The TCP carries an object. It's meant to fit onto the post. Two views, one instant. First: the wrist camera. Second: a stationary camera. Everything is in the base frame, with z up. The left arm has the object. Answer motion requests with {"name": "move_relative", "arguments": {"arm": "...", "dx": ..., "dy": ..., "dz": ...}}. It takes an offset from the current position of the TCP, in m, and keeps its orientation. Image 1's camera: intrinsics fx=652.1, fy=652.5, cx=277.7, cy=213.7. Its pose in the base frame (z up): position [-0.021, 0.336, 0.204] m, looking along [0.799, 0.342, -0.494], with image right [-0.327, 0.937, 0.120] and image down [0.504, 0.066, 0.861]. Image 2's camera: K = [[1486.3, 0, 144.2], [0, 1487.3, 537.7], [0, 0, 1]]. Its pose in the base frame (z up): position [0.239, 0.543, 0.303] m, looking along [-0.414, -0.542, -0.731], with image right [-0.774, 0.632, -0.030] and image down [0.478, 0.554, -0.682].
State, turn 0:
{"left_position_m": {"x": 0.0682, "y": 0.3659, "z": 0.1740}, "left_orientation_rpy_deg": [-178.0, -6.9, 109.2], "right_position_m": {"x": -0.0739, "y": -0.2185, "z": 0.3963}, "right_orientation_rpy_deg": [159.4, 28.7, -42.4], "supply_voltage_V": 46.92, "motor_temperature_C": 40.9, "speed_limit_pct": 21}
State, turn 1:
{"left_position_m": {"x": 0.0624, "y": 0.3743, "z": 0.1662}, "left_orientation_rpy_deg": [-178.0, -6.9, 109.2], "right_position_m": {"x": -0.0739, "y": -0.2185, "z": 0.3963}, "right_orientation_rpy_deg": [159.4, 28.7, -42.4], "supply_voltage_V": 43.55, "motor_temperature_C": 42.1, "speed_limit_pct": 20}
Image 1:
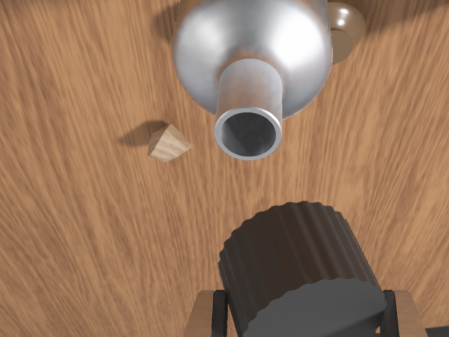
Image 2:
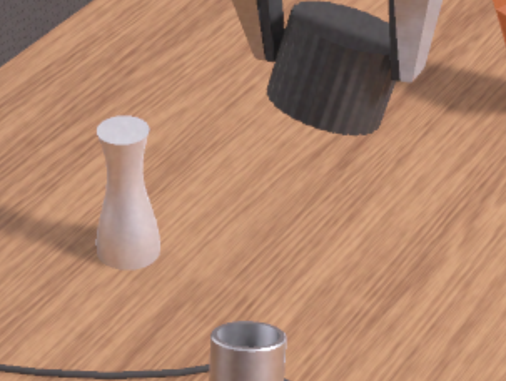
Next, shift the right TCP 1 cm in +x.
{"name": "move_relative", "arguments": {"arm": "right", "dx": 0.0100, "dy": 0.0000, "dz": 0.0000}}
